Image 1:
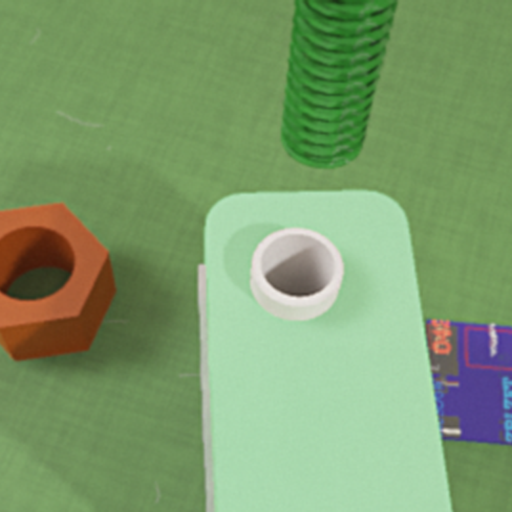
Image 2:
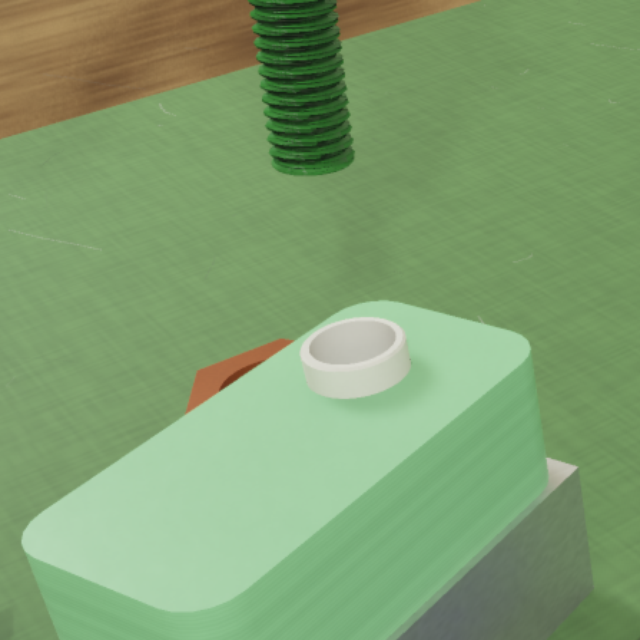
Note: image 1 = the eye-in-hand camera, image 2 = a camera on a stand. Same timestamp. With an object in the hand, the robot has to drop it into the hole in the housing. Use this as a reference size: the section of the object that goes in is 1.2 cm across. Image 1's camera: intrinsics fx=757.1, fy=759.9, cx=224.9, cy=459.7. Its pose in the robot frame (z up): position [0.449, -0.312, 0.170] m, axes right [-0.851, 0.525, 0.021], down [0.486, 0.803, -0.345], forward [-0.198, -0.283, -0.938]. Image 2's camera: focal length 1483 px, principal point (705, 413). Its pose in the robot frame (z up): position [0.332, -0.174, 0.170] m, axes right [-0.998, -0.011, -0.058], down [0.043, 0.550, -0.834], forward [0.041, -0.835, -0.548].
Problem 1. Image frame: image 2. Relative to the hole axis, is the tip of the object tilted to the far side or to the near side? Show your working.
If it were straight, the object would be seen about 68° from end-on
It's seen about 71° from end-on
Its upper end leans 71 - 68 = 3° to the far side, so its tip points to the near side
So: near side

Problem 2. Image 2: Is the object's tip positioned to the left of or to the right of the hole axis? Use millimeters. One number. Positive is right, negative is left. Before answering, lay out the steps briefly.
Tip at (313, 163), hole at (352, 342)
Gap along the axis ≈ 29.7 mm
Pushed straight in, it lands at (352, 342)
Its miss has a component of 0.0 px left
Scale that way ≈ 6.66 px/mm
Offset = 0.0 / 6.66 = 0.0 mm
So: 0.0

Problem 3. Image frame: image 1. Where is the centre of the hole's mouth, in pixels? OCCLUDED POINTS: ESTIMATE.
(297, 265)

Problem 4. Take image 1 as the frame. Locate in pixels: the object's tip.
(321, 140)

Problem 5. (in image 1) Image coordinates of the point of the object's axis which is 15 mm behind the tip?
(339, 39)

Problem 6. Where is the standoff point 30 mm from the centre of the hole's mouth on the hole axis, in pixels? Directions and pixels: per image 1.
(321, 138)

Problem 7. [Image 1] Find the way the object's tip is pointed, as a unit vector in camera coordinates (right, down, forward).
[-0.03, 0.44, 0.90]

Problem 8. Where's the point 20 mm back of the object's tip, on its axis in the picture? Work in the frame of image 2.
(295, 22)

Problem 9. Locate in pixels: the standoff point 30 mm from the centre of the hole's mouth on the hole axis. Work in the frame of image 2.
(313, 160)

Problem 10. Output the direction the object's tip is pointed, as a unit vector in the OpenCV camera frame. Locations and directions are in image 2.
[0.00, 0.88, 0.48]

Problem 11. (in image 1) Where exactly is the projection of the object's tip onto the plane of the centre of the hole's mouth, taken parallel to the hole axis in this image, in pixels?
(297, 265)

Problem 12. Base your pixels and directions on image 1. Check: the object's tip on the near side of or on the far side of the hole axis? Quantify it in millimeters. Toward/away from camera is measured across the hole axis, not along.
0.0 mm
